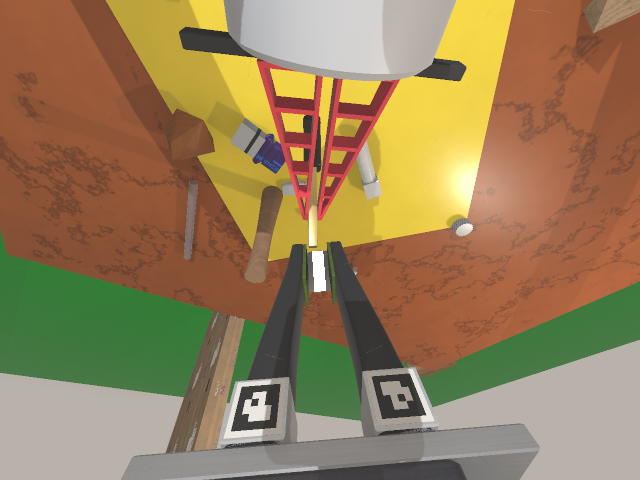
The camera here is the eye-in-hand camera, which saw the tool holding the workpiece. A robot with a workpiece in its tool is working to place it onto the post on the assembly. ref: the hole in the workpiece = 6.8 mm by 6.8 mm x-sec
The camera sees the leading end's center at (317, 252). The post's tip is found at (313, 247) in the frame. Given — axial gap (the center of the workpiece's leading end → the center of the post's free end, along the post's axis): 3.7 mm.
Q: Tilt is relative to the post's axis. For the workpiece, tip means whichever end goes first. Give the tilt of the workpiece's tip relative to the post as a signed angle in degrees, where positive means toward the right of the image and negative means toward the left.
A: -3°

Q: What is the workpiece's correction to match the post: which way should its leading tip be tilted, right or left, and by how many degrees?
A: Right, 3 degrees

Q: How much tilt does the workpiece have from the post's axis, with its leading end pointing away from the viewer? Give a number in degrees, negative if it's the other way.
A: -1

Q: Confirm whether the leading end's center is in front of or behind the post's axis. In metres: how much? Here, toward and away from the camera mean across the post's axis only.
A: Unclear from this view: probably between 0.0090 m in front and 0.0050 m behind. I'd look again from closer, or from another side.

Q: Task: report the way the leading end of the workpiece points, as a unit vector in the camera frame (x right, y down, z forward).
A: [-0.07, -0.97, 0.23]

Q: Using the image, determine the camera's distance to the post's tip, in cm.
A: 17.1 cm

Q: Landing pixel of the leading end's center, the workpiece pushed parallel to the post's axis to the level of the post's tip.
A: (317, 247)
